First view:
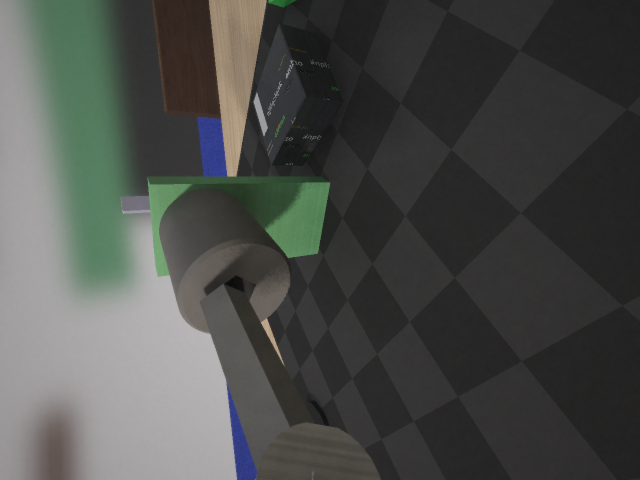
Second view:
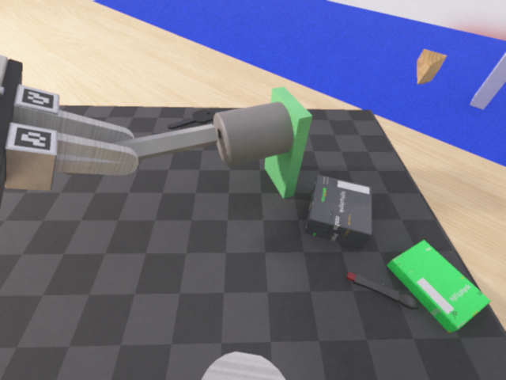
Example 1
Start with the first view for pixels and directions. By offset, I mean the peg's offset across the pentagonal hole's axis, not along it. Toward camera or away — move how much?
2.2 mm away from the camera.
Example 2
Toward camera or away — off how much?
2.2 mm toward the camera.
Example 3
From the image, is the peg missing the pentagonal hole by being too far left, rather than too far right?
Yes
